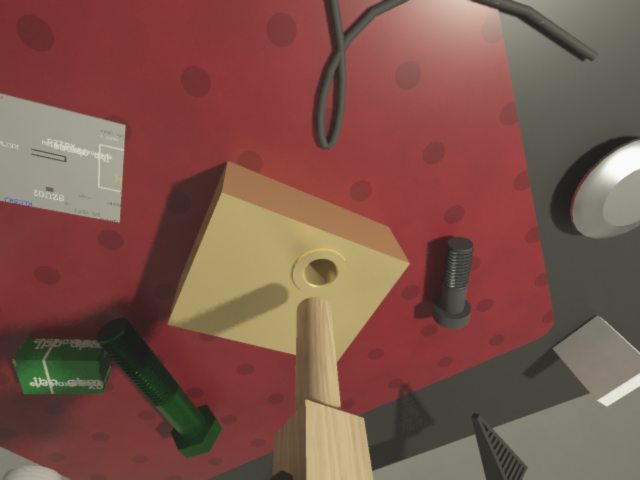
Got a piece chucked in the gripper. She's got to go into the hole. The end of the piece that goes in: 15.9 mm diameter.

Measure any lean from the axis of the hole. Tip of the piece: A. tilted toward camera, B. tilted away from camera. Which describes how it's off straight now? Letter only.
B

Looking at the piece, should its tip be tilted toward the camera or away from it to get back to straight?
toward

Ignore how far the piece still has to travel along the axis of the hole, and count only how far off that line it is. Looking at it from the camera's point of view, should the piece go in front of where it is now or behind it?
front

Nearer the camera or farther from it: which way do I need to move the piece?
Nearer the camera.

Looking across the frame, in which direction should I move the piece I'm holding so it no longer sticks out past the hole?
To the right.

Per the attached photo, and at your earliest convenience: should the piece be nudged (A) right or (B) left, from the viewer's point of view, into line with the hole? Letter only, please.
A

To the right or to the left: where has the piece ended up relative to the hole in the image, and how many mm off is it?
To the left, 6.5 mm

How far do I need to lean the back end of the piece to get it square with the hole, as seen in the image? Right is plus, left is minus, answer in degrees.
5°

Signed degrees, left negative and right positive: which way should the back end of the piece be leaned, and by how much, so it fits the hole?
+5°

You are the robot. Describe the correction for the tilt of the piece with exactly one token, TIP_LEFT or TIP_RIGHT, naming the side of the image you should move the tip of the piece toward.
TIP_LEFT
